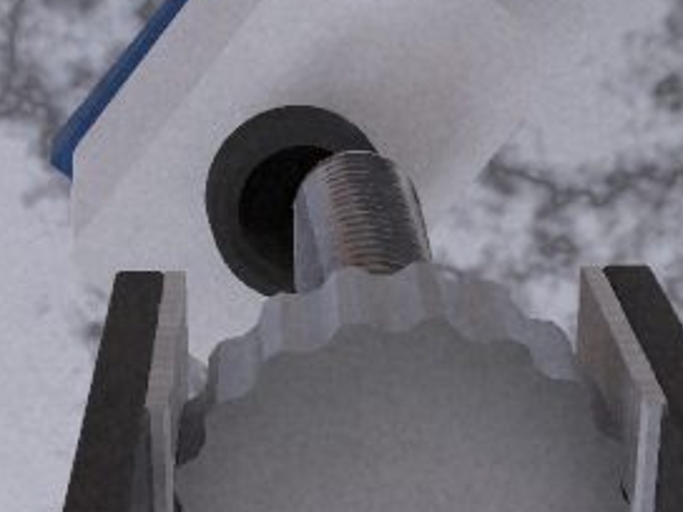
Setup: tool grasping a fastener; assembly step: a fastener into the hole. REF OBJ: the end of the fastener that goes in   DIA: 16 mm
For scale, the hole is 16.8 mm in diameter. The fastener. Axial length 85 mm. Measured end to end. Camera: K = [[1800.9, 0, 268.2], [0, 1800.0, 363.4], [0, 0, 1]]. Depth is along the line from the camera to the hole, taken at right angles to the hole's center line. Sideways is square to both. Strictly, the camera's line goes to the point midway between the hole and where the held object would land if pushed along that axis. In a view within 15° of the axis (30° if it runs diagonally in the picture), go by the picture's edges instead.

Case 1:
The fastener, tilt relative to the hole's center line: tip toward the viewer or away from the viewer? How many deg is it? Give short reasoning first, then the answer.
Tip at x=356, y=208
50 mm back along its center line: x=378, y=368
If it were straight, that would be at x=428, y=325
The difference has a component of 14.2 px away from the viewer
At about 9.52 px/mm, that's 14.2 / 9.52 = 1.5 mm
Its back end leans asin(1.5 / 50) = 2° that way, so its tip points toward the viewer
=> Toward, 2°
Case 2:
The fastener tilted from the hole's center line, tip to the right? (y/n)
Yes
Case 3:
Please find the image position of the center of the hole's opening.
x=304, y=212
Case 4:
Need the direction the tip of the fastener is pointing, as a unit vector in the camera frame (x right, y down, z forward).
[0.00, -0.39, 0.92]
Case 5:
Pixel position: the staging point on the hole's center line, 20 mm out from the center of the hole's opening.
x=323, y=251
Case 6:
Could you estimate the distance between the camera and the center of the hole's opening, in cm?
23.4 cm
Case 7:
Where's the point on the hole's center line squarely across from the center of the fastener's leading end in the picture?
x=312, y=228
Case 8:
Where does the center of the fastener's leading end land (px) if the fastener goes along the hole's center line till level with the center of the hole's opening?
x=346, y=193
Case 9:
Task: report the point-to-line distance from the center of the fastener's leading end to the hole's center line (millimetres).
5.9 mm
